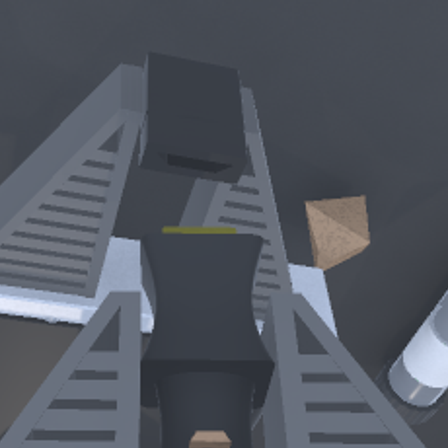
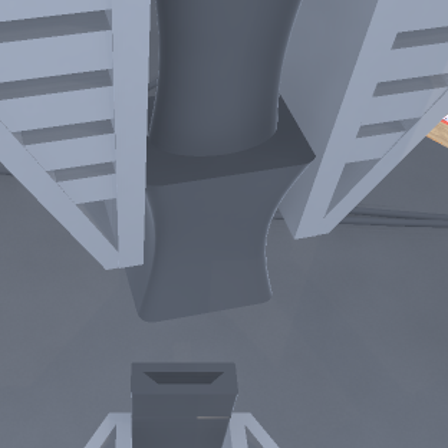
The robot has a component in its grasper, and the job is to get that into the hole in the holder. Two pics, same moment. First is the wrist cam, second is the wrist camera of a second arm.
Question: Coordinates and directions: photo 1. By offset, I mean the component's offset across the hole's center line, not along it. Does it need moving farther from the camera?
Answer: Yes.
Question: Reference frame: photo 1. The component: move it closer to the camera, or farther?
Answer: Farther
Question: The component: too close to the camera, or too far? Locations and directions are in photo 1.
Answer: Too close
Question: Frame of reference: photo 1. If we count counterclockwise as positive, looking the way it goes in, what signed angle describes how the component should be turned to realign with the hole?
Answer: -13°
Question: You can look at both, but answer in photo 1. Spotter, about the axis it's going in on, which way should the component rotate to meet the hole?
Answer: Clockwise
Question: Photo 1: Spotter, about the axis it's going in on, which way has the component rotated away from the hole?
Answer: Counterclockwise
